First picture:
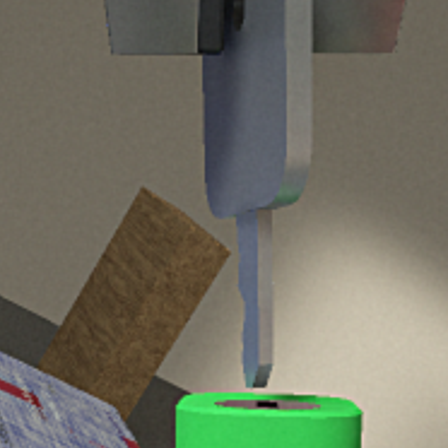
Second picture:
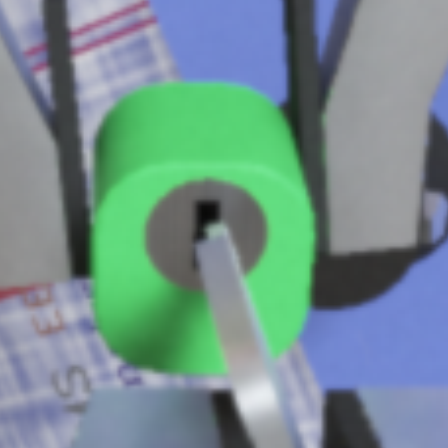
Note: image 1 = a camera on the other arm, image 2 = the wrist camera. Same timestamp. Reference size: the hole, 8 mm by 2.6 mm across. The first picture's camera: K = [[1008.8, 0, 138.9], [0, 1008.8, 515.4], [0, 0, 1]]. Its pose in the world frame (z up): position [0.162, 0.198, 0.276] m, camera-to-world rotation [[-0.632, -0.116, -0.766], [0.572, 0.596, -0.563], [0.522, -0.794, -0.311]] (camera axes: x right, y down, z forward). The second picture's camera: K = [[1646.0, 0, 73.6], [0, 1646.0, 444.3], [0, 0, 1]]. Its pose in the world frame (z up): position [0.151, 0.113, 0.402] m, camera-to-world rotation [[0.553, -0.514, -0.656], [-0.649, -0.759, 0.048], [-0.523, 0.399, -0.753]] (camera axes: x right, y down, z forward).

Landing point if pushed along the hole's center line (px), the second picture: (220, 232)
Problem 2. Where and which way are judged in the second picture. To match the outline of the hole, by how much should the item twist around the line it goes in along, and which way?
Clockwise, 21°.
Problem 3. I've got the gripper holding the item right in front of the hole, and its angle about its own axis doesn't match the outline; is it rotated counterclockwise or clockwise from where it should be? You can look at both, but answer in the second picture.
It's rotated 21° counterclockwise from where it should be.
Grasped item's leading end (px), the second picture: (222, 241)
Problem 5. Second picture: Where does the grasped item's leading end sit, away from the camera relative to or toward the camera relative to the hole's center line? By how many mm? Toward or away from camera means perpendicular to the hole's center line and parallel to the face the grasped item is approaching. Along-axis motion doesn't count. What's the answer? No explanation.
Toward, 0.1 mm
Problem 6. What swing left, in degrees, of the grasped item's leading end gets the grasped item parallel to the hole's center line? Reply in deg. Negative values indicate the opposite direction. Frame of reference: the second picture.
-3
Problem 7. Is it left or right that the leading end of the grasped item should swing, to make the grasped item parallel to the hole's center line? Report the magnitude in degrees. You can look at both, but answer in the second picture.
Right, 3°
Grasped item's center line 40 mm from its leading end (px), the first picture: (250, 40)
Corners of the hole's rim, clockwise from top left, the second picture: (194, 200), (220, 200), (216, 269), (192, 269)
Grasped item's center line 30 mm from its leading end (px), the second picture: (264, 393)
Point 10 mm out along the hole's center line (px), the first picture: (271, 323)
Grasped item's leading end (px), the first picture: (255, 387)
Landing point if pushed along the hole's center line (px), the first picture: (255, 404)
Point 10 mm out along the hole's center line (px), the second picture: (212, 280)
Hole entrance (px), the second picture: (205, 235)
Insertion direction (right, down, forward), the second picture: [0.01, -0.55, 0.83]
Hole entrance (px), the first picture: (267, 404)
